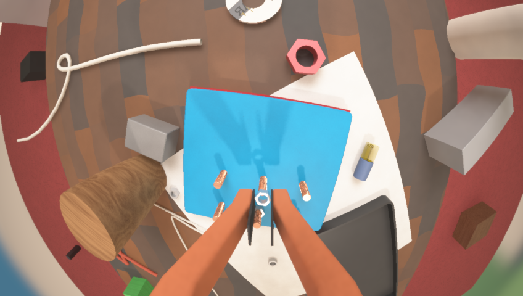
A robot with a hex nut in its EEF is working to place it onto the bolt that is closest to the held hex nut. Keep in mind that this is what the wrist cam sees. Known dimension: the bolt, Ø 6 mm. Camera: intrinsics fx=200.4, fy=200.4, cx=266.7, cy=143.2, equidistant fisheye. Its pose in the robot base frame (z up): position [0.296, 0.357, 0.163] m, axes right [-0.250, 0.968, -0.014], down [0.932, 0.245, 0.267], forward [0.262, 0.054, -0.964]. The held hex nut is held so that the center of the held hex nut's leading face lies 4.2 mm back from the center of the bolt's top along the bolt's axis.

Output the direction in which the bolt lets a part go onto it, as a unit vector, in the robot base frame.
[0.00, 0.00, -1.00]
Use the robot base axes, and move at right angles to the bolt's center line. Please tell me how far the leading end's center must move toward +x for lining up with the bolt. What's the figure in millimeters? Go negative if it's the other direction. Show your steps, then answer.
Move to the right ≈ -0.7 mm, along [-0.18, 0.98, 0.00]
Move further from the camera ≈ 0.0 mm, along [0.98, 0.18, 0.00]
x: -0.7 × -0.18 + 0.0 × 0.98 = 0.1 mm
=> 0.1
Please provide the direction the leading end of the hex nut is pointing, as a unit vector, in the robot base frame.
[0.01, 0.00, -1.00]
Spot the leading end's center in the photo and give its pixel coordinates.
x=263, y=195
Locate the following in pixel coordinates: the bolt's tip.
x=262, y=192
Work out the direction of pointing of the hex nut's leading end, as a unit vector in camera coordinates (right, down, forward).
[0.01, -0.26, 0.96]
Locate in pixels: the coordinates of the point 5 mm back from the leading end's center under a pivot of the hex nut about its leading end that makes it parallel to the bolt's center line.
x=262, y=199
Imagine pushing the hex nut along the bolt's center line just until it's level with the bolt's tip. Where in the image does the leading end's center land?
x=263, y=192
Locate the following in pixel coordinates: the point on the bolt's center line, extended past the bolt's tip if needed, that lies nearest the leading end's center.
x=262, y=195
